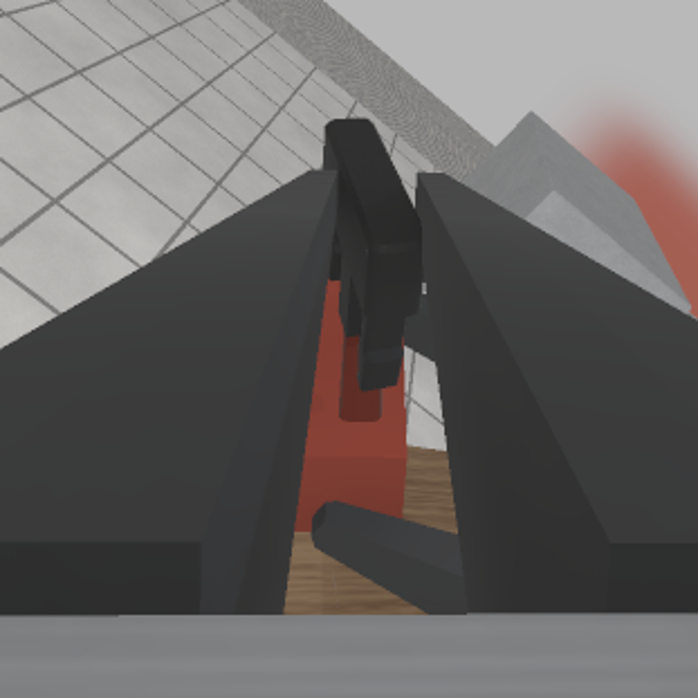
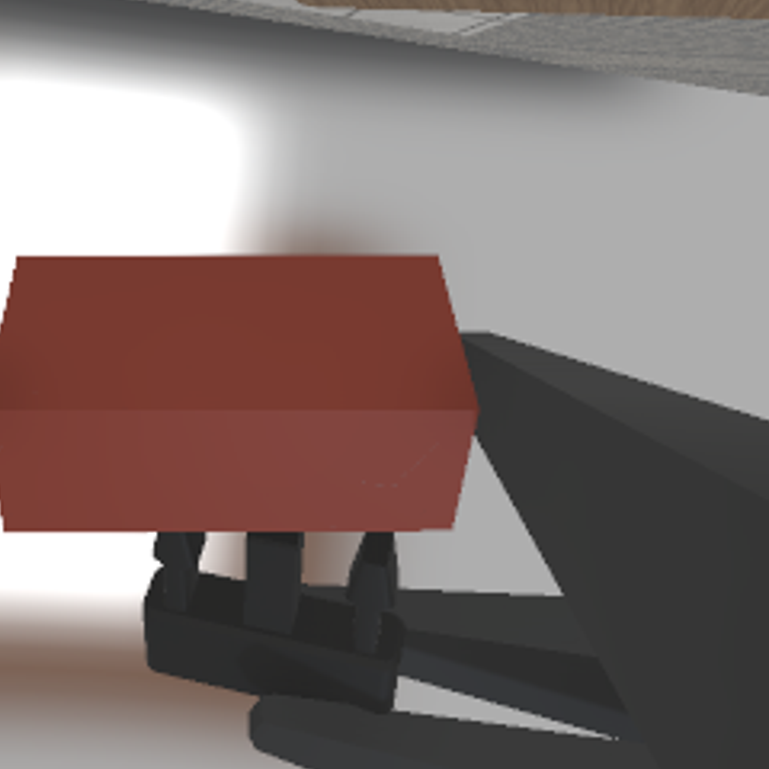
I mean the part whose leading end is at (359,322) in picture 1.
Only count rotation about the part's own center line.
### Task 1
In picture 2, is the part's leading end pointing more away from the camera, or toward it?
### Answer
toward
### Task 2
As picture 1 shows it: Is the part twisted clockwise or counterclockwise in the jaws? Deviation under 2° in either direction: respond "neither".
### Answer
counterclockwise
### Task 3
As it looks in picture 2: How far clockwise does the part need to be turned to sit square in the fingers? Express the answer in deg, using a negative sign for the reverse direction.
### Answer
-15
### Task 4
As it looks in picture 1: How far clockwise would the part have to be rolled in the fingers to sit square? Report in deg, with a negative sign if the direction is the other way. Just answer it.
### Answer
15
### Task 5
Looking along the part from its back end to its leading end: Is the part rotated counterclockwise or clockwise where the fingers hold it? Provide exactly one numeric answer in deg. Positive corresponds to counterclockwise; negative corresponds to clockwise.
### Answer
15
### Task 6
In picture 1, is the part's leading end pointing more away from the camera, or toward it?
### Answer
away
